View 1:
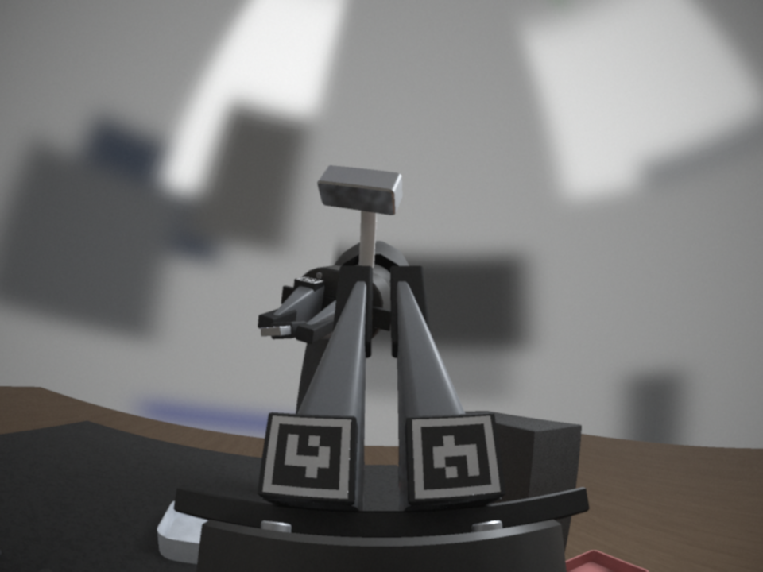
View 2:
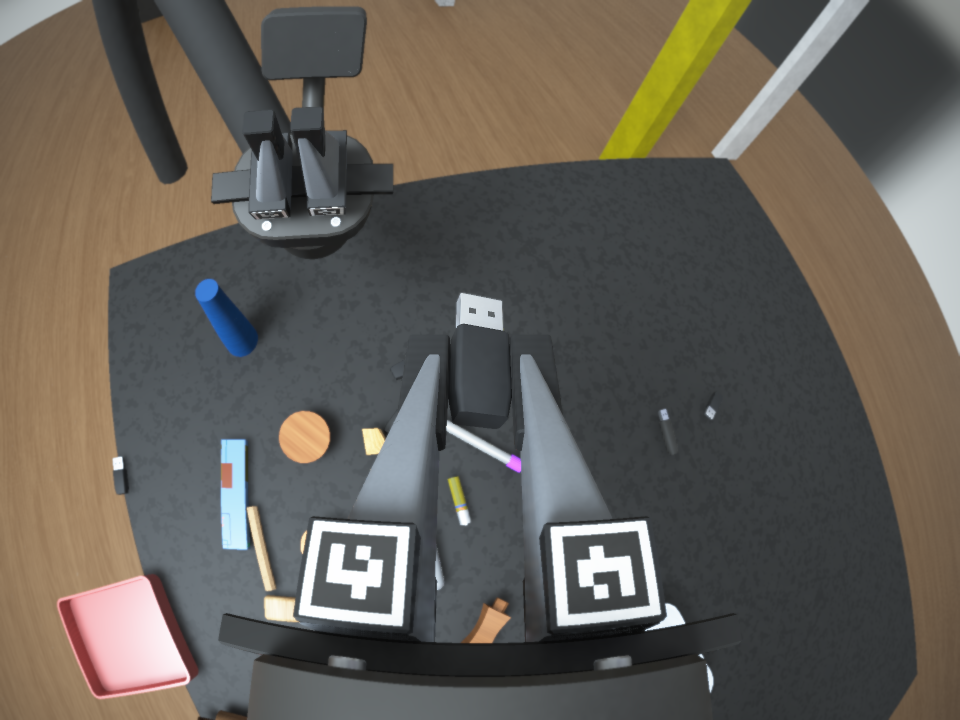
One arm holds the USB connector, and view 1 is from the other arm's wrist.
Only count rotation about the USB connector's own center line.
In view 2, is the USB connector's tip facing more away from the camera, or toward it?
Away
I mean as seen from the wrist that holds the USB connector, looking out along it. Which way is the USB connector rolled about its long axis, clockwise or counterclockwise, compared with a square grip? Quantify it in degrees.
17° clockwise
